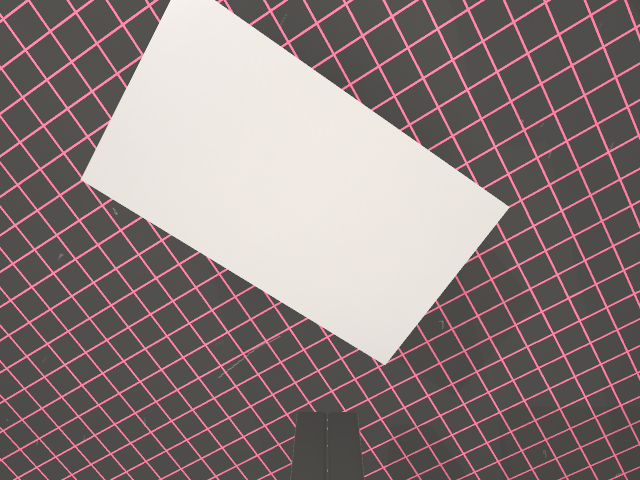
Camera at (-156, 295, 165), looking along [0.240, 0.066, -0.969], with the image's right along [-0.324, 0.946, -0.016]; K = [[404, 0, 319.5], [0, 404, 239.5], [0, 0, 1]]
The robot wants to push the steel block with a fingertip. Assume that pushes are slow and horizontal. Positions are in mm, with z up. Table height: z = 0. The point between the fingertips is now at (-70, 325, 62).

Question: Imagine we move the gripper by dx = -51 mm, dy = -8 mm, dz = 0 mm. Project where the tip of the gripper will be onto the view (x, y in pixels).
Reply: (362, 290)

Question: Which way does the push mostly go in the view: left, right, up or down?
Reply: up

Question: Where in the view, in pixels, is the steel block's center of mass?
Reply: (303, 179)

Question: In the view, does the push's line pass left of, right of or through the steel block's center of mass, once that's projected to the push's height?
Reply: Right of it

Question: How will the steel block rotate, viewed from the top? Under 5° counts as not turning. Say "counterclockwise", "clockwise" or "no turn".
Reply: counterclockwise
